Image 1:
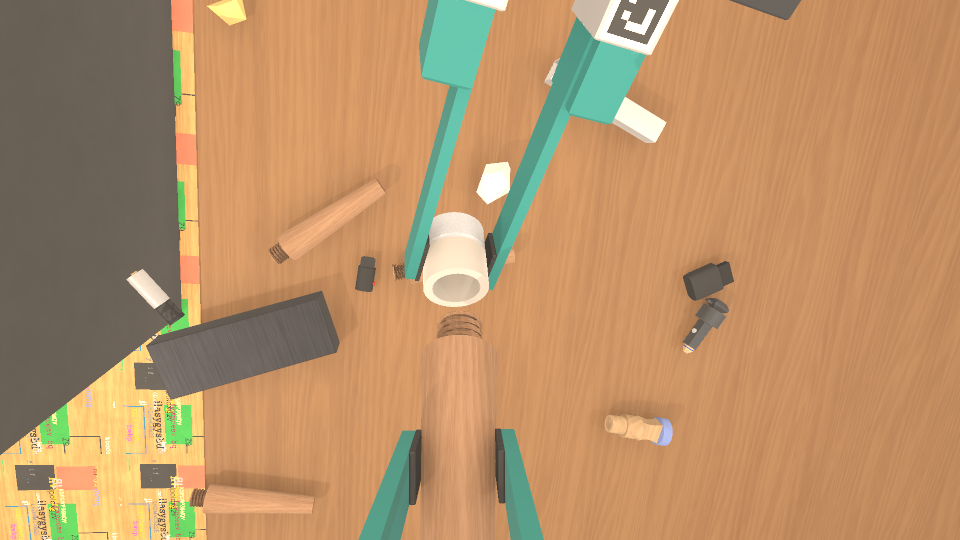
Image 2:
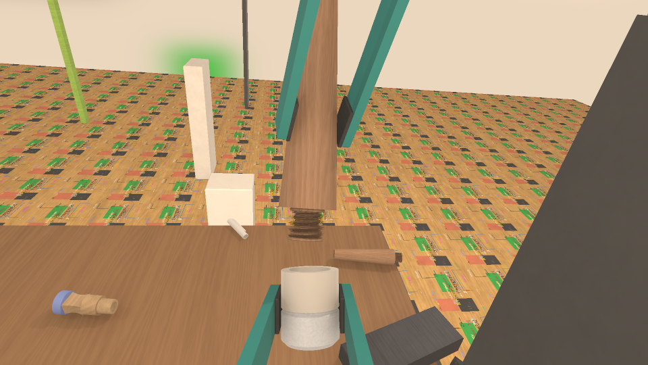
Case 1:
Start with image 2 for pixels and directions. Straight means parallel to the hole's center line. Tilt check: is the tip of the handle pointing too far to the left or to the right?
left
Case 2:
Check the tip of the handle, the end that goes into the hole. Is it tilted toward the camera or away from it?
Away from it
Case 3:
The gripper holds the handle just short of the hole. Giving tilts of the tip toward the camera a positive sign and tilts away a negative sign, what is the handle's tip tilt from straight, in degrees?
-3°
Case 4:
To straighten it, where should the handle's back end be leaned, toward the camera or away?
It should be leaned away from the camera.
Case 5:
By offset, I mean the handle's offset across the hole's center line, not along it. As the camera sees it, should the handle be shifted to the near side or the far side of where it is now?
the near side
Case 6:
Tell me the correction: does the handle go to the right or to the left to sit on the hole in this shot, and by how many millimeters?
To the right, 1.8 millimeters
